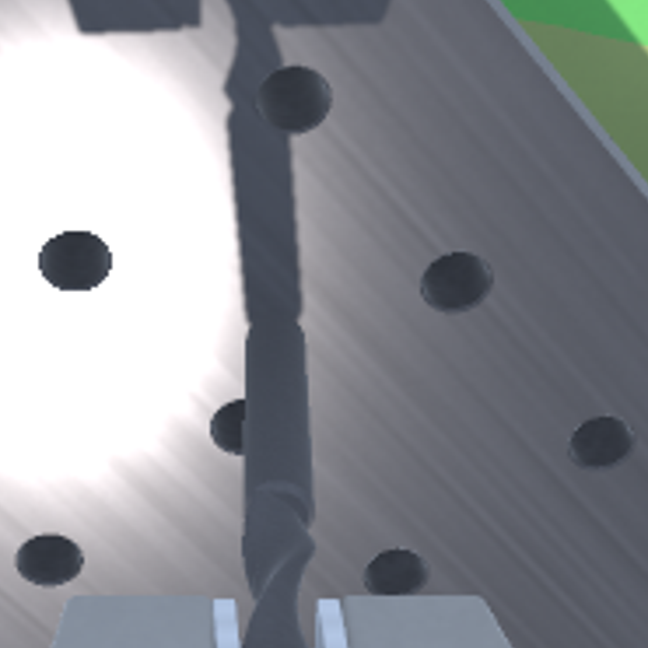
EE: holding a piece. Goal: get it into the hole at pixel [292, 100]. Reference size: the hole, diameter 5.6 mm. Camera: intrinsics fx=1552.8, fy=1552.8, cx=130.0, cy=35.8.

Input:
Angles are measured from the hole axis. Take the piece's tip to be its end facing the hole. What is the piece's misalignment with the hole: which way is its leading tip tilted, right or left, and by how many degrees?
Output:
Right, 5 degrees

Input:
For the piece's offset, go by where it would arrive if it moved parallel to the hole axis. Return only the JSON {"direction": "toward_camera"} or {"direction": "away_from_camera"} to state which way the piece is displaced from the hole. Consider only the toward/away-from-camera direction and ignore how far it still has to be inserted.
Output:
{"direction": "away_from_camera"}

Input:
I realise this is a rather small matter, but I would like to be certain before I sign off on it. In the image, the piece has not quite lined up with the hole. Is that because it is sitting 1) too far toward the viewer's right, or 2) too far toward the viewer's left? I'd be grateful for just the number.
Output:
2

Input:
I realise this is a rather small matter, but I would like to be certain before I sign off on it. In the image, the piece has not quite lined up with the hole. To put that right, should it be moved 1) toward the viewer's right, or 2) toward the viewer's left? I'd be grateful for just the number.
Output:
1

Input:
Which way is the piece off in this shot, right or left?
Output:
It's off to the left.

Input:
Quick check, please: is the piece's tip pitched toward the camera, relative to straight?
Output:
No

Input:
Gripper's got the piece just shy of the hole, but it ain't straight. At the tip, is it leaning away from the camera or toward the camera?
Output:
Away
